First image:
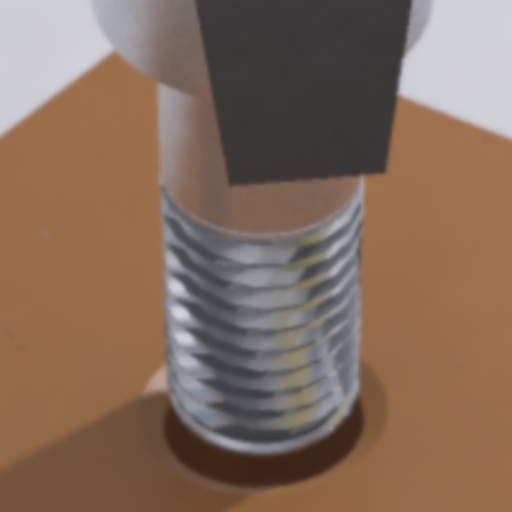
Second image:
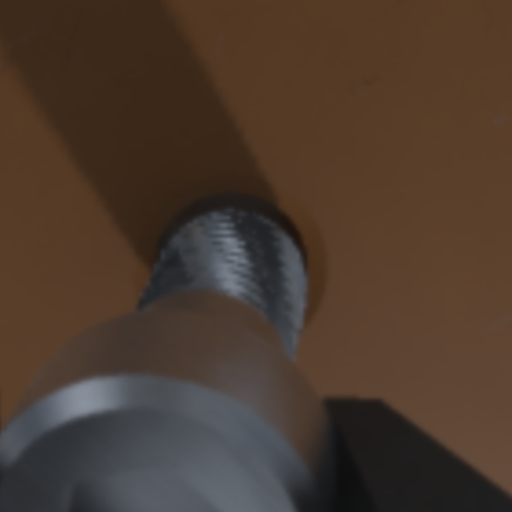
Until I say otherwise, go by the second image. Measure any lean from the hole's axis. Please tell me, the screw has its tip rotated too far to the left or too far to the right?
Too far to the right.
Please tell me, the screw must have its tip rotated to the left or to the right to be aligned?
To the left.
